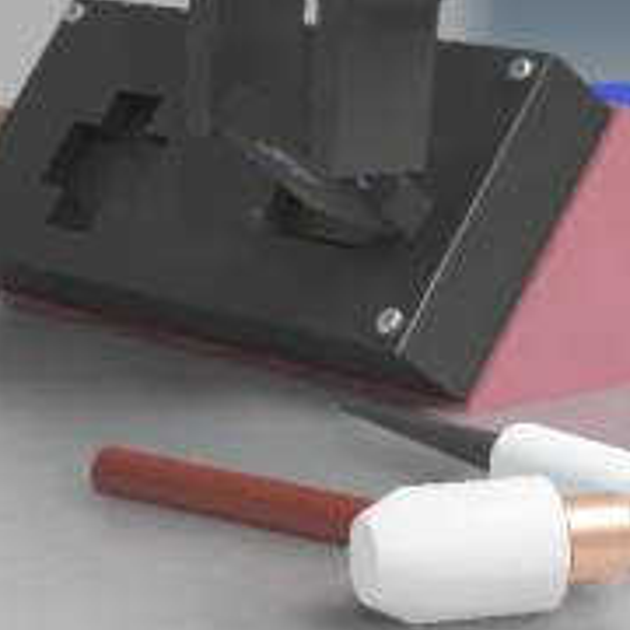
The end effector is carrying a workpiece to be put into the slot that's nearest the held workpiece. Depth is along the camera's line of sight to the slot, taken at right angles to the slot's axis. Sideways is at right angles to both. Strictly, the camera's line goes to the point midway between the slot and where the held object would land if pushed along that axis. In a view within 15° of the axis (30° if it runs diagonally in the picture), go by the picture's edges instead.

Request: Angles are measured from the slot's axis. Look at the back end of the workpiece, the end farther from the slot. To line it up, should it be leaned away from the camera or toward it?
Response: Away
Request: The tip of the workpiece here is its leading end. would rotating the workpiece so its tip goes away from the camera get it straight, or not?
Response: no
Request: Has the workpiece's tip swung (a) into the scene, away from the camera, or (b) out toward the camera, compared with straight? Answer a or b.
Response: a
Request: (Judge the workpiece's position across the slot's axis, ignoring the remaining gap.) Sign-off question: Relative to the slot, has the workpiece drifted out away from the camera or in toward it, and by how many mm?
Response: In toward the camera, 14.8 mm
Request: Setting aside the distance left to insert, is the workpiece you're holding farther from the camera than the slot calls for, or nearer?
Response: Nearer
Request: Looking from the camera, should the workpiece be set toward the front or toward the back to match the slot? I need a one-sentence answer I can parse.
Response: It should be set toward the back.
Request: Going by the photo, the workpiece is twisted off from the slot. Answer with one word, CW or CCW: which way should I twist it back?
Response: CCW
